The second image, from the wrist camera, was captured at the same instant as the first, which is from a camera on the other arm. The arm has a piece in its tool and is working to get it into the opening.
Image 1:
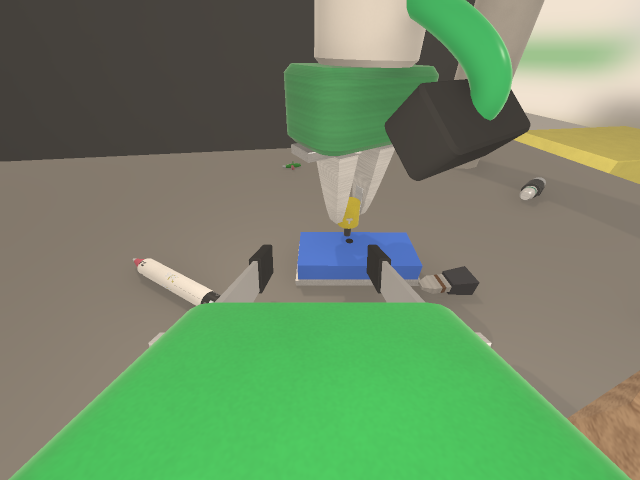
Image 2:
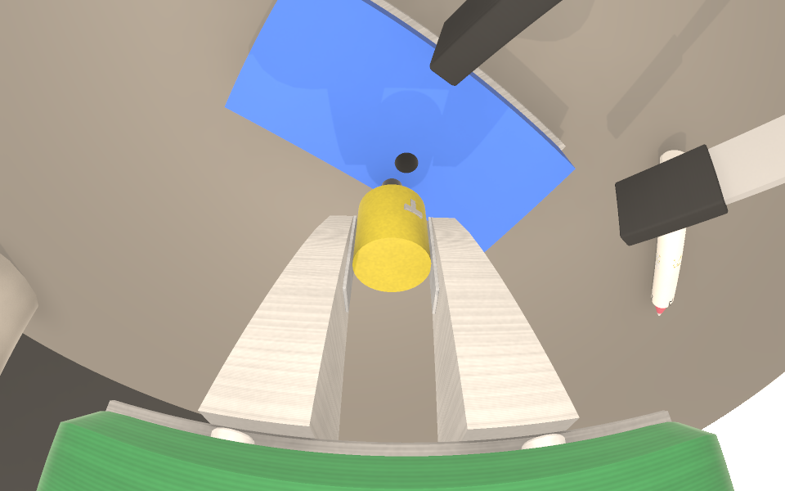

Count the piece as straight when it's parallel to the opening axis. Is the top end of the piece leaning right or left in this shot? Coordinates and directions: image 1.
Left.
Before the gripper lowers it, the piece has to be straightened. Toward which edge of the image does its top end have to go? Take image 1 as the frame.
Right
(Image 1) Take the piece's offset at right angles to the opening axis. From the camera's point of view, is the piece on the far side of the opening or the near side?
The far side
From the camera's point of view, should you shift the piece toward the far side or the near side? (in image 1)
The near side
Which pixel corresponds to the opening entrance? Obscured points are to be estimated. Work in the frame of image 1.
(349, 240)
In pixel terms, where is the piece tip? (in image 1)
(347, 234)
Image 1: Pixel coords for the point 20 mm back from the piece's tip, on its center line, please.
(348, 215)
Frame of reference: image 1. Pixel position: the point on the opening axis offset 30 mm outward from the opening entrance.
(352, 211)
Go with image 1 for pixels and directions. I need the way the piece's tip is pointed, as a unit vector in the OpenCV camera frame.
[0.02, 0.80, 0.60]
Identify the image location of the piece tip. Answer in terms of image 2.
(391, 186)
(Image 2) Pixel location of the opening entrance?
(406, 162)
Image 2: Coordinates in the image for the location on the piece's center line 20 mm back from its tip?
(391, 229)
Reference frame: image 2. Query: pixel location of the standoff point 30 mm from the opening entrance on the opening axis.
(409, 227)
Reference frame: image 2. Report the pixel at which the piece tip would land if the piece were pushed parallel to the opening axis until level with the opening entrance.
(391, 186)
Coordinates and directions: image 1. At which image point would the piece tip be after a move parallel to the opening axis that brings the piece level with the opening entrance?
(347, 234)
